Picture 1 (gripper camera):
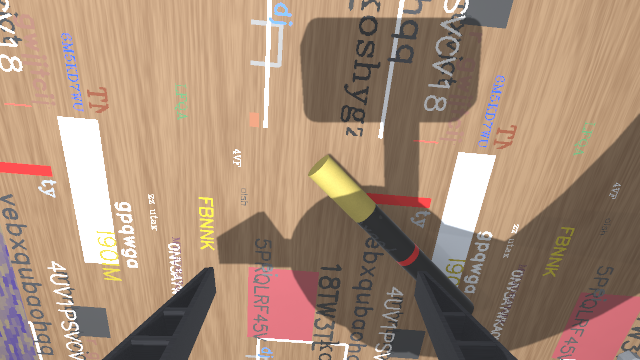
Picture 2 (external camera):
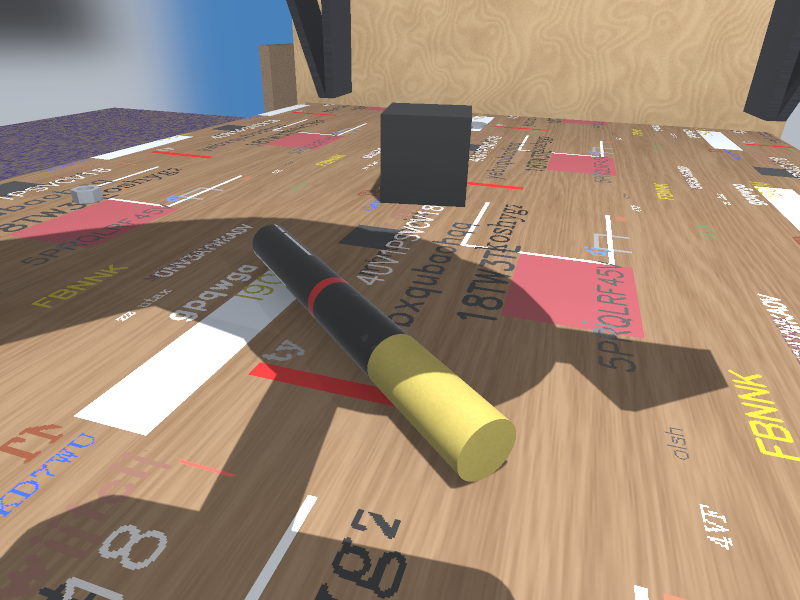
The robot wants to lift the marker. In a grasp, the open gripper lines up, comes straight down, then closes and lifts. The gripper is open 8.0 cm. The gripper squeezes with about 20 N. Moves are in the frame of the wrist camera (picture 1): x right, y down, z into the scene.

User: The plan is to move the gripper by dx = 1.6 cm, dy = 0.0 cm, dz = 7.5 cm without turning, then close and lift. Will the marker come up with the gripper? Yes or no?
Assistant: No

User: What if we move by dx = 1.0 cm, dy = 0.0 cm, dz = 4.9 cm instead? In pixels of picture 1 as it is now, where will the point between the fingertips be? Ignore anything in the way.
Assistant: (335, 254)

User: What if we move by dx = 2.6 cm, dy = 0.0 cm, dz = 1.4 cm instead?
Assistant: (375, 272)

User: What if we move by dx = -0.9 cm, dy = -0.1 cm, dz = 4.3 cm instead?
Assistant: (299, 253)

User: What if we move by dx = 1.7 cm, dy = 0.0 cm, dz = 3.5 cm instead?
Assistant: (351, 260)
